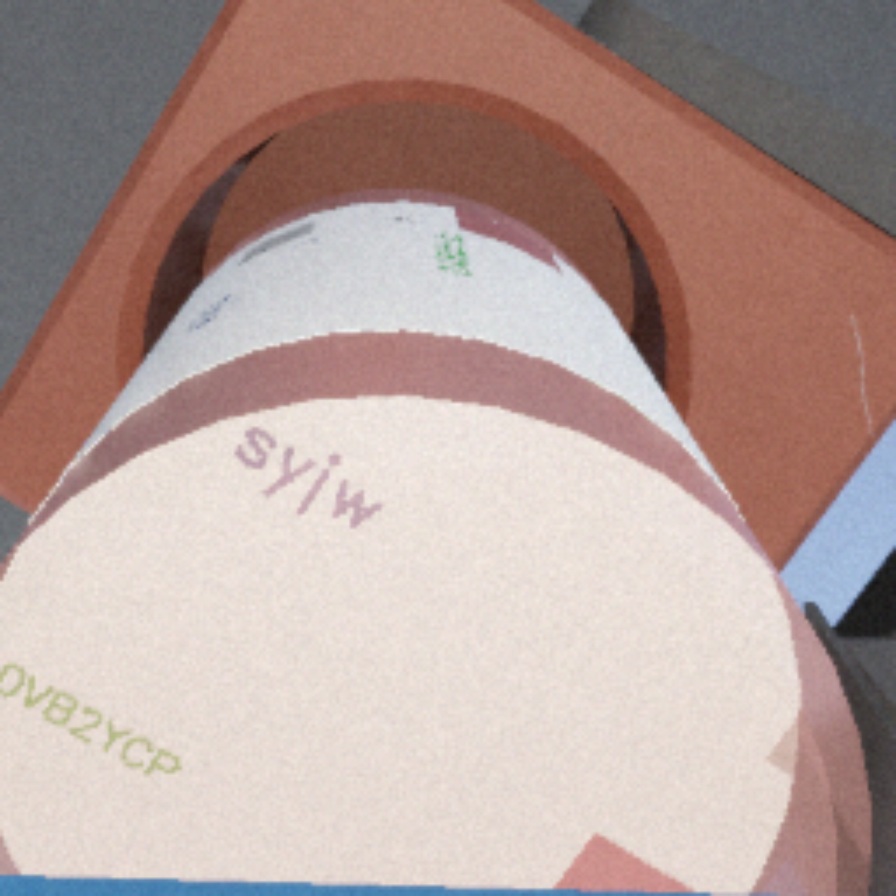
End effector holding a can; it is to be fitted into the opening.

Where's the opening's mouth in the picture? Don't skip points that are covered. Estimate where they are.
(401, 374)
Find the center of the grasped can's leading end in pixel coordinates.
(395, 428)
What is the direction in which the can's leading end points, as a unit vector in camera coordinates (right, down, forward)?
[0.01, -0.28, 0.96]
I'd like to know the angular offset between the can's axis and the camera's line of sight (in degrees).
14.1°
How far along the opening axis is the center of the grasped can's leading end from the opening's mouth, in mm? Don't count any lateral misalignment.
Unclear from nearly end-on: roughly 0 to 13 mm. A look from the side would help.
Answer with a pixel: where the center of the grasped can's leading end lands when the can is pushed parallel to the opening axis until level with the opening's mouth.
(396, 423)
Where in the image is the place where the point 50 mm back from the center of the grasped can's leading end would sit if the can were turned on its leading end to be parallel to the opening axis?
(358, 618)
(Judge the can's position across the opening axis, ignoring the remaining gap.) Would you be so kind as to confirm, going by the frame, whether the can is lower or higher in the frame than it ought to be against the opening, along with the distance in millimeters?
Lower, 4.6 mm
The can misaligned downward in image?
Yes
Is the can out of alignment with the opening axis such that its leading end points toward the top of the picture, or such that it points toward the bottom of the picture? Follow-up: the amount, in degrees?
Up, 0.5°
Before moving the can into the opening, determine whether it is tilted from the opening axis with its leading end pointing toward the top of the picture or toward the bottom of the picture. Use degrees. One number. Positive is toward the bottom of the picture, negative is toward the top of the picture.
-0.5
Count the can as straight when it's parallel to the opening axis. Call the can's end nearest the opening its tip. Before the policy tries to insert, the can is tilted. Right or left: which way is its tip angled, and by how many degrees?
Left, 2.3 degrees
